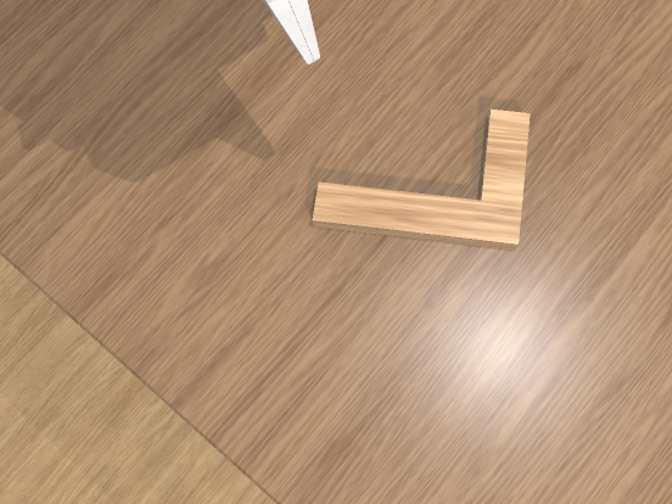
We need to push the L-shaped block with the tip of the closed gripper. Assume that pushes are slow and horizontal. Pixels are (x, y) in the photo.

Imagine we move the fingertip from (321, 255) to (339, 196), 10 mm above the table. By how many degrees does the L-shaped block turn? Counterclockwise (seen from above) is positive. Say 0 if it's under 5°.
-16
